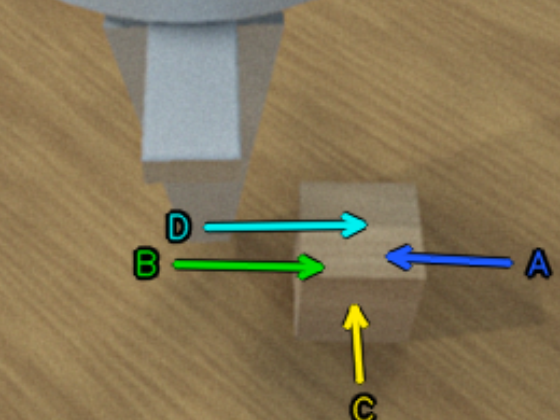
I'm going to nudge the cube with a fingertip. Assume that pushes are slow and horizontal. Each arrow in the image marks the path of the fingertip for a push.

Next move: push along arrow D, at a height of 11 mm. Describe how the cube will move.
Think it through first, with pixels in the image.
The push goes from [207, 227] to [362, 224].
In the image, it goes mostly right.
The center of mass is at [354, 263]. Projected to the push's height, it's at [353, 271].
The push's line passes above the center of mass.
Pushing right, above the center of mass, turns it clockwise.
Answer: It slides, and turns clockwise by about 45° (seen from above).
